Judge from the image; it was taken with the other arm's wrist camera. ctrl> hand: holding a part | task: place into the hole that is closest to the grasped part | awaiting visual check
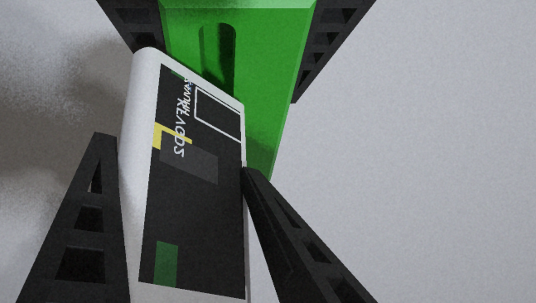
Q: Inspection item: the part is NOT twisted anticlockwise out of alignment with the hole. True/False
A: False
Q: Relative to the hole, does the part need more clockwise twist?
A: Yes.
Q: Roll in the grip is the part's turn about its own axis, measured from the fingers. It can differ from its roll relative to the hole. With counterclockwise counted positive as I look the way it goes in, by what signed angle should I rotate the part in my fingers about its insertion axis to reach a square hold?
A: 19.7°
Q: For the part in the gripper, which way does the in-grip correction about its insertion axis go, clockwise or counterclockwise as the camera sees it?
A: counterclockwise
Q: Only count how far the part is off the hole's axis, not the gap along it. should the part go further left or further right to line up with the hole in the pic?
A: further right
